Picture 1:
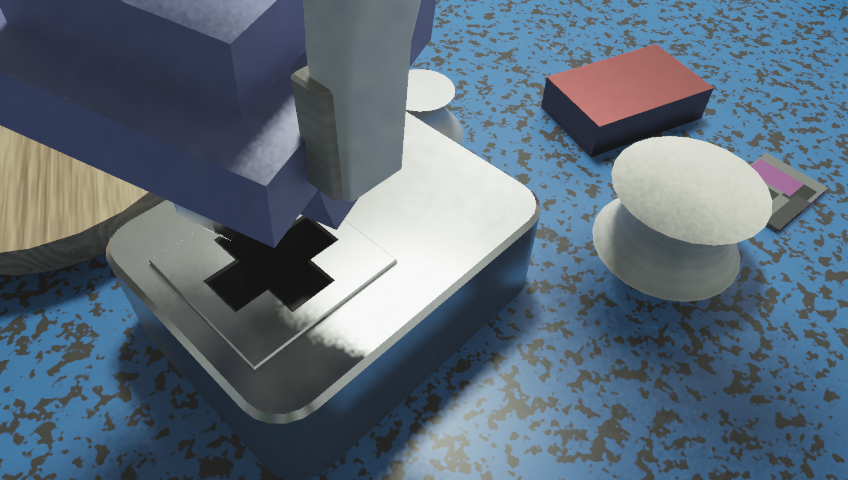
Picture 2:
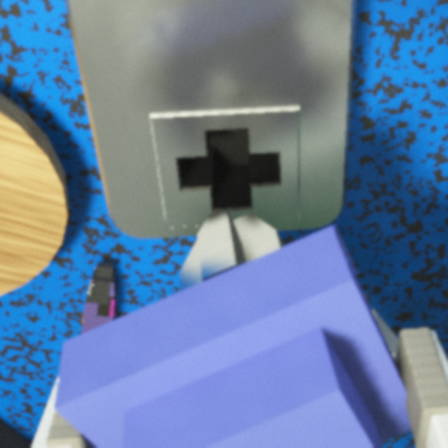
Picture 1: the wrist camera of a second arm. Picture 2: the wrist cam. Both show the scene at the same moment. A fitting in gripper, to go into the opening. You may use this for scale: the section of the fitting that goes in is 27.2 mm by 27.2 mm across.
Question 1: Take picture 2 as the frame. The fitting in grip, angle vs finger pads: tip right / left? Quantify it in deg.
left, 7 degrees
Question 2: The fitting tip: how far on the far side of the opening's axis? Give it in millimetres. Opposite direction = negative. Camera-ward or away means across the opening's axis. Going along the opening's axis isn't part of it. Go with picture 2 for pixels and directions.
4.5
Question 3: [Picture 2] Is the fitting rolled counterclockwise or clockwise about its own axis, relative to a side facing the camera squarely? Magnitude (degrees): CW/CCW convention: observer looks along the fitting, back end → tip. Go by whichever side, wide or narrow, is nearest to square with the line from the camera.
counterclockwise, 16 degrees
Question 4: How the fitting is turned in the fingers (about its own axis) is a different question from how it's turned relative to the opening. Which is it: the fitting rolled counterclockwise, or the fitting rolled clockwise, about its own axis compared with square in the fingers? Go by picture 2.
counterclockwise
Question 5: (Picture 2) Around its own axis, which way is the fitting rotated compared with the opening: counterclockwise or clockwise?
counterclockwise
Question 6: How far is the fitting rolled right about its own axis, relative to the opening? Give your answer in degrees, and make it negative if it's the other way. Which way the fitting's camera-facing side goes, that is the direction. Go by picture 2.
-20
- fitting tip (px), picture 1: [241, 211]
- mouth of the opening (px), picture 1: [272, 259]
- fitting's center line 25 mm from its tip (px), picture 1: [226, 130]
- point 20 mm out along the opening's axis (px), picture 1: [259, 202]
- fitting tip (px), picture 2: [228, 229]
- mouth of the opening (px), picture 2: [229, 171]
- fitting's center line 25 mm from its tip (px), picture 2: [240, 302]
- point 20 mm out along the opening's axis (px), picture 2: [229, 217]
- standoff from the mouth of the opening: 20.2 mm
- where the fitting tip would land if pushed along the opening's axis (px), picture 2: [229, 183]
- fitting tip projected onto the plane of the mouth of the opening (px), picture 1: [257, 268]
